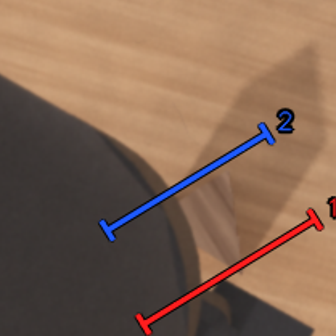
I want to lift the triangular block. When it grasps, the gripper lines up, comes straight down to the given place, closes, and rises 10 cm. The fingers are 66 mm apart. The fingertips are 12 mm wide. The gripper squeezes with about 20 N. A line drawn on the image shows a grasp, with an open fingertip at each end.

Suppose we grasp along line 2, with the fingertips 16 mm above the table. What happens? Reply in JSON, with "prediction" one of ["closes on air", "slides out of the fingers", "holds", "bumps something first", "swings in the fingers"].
{"prediction": "holds"}
